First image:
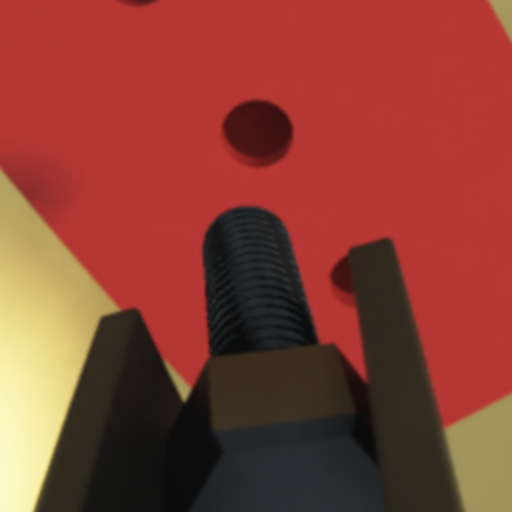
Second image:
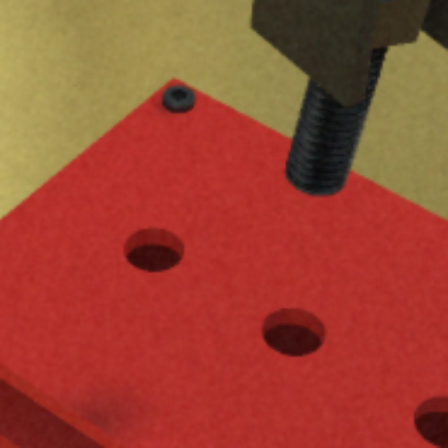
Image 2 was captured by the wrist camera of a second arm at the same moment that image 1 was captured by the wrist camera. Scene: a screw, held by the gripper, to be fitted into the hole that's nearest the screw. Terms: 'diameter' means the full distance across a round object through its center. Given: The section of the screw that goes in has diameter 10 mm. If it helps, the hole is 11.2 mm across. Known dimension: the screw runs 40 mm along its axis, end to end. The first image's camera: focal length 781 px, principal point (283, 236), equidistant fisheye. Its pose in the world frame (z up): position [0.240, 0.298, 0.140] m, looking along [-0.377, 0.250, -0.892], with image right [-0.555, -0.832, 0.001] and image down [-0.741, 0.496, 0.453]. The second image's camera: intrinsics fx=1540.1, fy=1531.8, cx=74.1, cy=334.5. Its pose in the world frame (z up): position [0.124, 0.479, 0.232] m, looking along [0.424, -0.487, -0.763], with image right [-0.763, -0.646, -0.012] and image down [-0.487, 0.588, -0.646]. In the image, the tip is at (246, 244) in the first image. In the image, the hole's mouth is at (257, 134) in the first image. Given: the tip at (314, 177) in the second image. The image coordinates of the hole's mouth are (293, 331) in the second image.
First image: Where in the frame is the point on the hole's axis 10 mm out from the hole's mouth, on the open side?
(255, 157)
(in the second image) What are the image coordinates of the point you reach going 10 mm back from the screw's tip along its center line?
(329, 128)
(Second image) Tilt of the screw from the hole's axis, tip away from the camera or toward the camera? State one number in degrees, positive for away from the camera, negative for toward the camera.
-3
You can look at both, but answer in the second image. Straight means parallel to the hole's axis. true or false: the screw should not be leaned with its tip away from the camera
false
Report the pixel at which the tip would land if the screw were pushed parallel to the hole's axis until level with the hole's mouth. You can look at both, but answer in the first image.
(256, 132)
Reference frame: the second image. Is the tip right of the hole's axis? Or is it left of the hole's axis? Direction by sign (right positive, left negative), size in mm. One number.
0
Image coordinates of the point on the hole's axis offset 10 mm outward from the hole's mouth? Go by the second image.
(299, 293)
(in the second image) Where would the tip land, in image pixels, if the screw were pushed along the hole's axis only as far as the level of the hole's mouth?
(292, 330)
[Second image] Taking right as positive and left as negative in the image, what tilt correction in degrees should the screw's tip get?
6°
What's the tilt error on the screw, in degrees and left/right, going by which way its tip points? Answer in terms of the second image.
6° left
